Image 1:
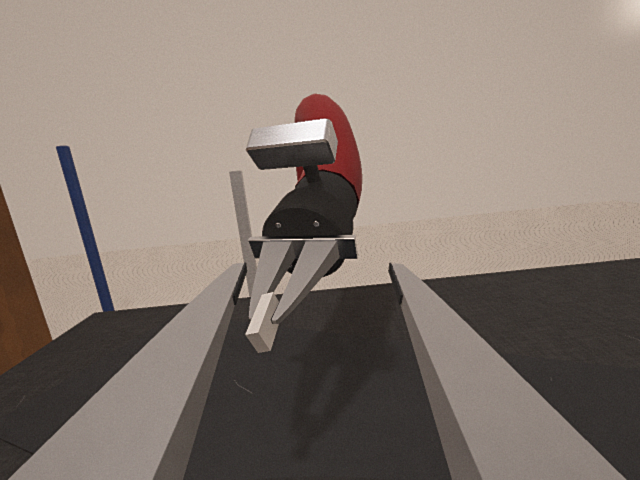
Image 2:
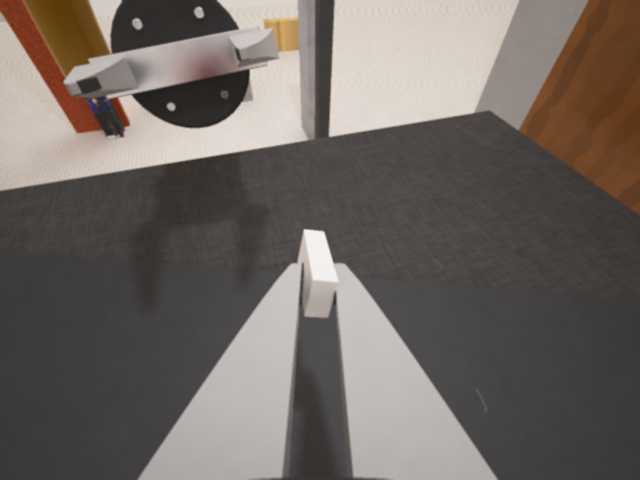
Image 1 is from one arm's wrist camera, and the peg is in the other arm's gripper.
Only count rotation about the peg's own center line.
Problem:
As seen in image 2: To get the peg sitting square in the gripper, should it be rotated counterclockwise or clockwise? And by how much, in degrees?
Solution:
Counterclockwise, 11 degrees
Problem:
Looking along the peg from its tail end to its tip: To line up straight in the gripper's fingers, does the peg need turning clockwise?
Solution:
No
